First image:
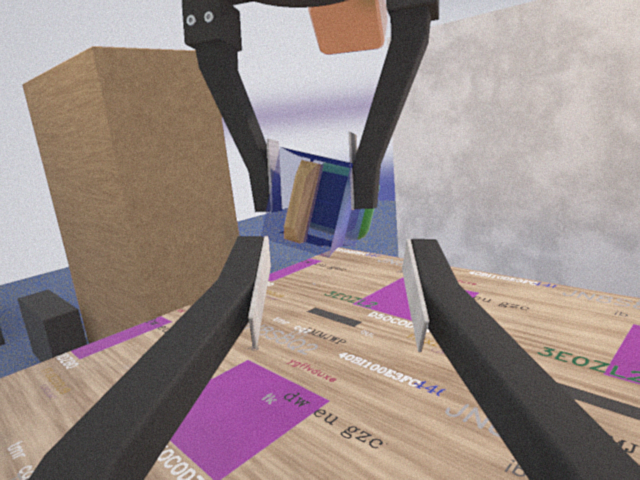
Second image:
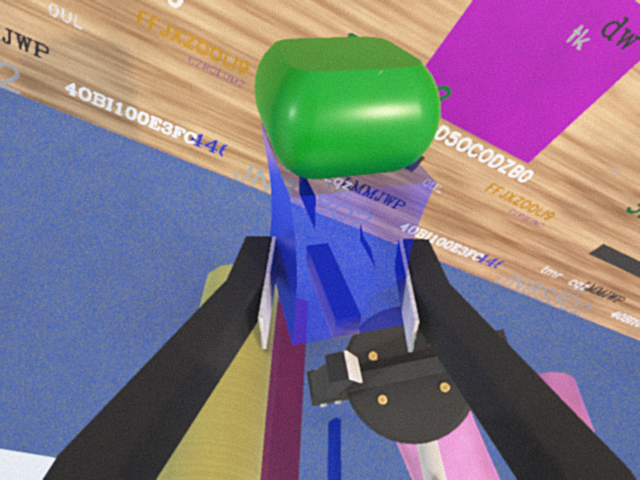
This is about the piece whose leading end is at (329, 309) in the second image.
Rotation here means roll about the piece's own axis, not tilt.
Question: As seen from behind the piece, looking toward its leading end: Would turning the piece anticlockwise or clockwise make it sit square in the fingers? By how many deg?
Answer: Clockwise, 15.9 degrees
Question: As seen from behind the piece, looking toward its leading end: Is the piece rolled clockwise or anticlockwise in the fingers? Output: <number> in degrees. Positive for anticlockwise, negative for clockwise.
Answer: +15.9
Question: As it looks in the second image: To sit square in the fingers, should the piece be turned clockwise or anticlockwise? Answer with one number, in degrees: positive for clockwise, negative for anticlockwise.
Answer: +15.9
